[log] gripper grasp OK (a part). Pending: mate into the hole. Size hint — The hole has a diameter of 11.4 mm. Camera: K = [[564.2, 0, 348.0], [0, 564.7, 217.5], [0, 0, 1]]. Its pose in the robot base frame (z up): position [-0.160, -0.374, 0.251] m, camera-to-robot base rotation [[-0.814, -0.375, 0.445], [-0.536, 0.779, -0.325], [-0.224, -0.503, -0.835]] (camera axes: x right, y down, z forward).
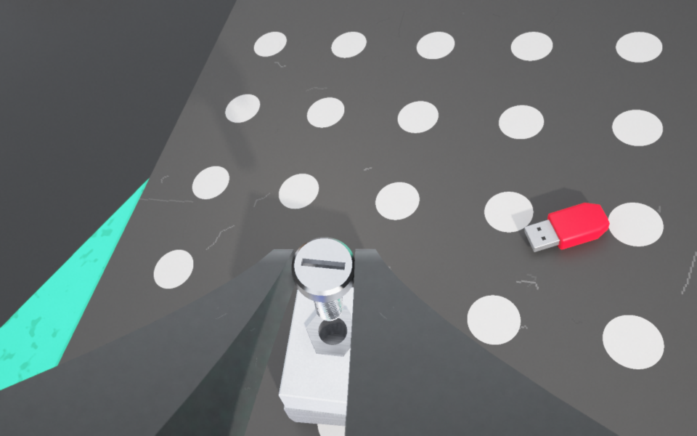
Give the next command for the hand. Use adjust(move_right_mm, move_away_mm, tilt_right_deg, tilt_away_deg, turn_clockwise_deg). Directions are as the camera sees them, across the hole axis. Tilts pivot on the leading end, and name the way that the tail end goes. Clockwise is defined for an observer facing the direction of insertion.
adjust(0.0, -0.1, 0, 0, 0)

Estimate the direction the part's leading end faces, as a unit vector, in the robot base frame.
[0.18, 0.09, -0.98]

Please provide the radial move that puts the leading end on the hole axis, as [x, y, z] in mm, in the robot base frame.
[-0.1, 0.1, 0.0]
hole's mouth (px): (332, 330)
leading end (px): (329, 307)
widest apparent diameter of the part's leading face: 27 px
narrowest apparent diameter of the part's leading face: 26 px
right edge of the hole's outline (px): (347, 328)
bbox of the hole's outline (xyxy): [318, 316, 347, 345]
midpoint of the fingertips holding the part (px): (325, 266)
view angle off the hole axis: 19°
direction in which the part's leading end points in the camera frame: [0.02, 0.49, 0.87]
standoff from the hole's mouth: 24.6 mm
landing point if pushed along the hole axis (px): (332, 330)
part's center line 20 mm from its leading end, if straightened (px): (326, 285)
